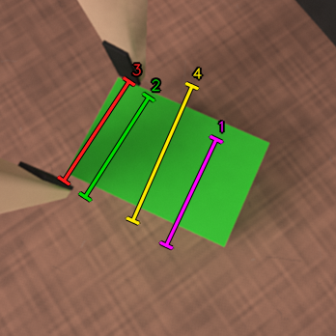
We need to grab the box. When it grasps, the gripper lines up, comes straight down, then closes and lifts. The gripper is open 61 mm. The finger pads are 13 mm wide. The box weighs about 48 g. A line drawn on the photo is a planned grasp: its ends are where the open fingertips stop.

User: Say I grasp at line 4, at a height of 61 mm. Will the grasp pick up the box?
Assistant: No.
